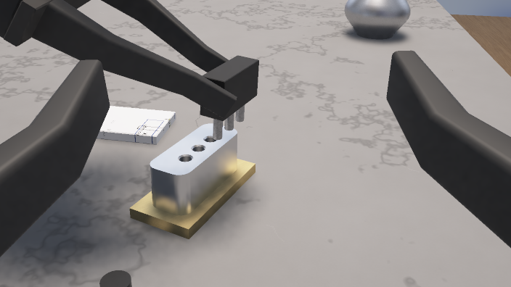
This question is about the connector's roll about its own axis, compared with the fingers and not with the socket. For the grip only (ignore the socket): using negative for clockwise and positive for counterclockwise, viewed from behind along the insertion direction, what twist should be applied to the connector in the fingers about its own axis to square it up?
25°
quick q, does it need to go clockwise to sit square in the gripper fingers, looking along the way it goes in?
no
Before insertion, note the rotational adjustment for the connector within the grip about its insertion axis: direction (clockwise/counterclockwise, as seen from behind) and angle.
Counterclockwise, 25°
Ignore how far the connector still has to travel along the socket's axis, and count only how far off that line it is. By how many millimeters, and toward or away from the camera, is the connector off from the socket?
2.4 mm away from the camera.
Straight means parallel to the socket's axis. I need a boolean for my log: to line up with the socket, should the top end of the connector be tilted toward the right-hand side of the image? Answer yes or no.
no
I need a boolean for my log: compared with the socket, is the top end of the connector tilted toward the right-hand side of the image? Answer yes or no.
yes
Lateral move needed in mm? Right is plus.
-16.1 mm
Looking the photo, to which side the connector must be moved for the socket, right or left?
Left
